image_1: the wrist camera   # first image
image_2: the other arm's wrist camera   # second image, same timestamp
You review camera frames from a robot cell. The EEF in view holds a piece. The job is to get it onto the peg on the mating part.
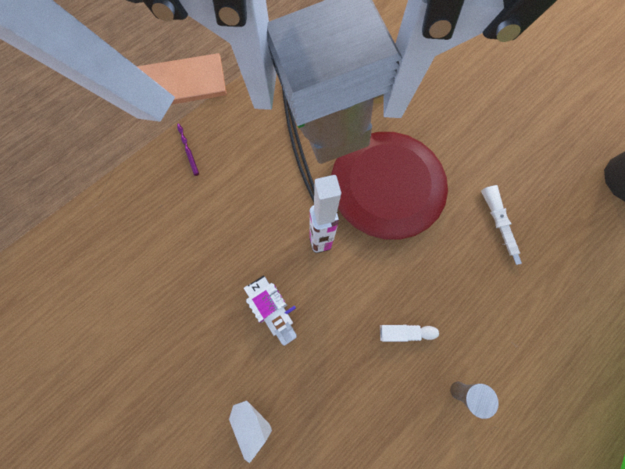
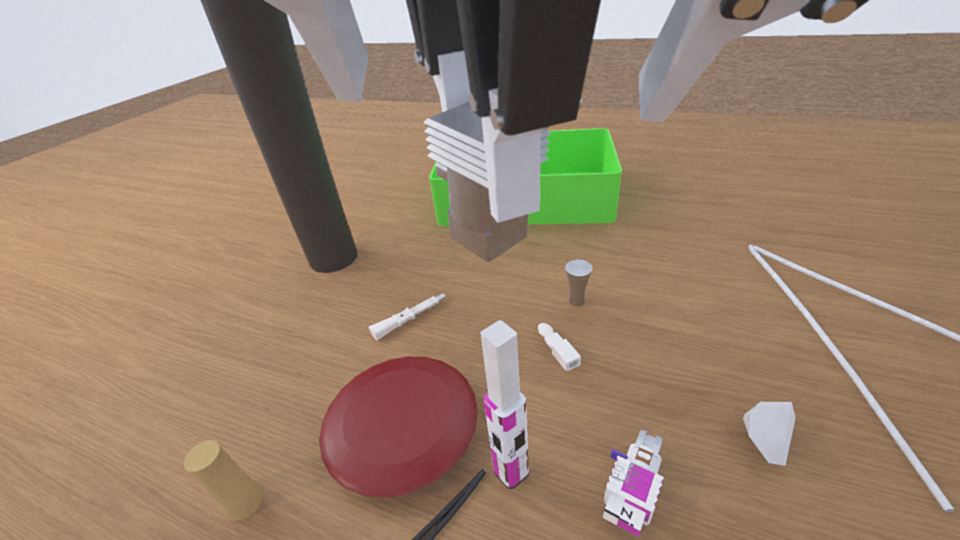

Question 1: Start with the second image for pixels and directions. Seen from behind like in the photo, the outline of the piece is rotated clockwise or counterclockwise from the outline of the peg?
counterclockwise
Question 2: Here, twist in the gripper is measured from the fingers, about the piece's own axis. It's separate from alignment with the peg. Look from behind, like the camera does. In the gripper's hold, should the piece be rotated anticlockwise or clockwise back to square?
It should be rotated clockwise by 24 degrees.
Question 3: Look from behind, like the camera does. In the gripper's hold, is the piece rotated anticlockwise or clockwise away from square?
It's rotated anticlockwise by 24 degrees.
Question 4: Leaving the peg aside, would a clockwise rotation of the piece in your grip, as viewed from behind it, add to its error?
No
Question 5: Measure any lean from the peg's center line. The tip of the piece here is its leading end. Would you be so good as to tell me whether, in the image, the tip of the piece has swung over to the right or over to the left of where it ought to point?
It has swung 4° over to the left.
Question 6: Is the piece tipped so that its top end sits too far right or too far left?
right
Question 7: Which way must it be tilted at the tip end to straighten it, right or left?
right
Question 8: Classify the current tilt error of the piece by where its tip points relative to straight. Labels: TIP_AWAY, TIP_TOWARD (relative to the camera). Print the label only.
TIP_AWAY
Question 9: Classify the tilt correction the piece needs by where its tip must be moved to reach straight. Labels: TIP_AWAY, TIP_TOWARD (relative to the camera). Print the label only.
TIP_TOWARD
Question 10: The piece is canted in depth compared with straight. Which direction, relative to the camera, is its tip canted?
Away from the camera
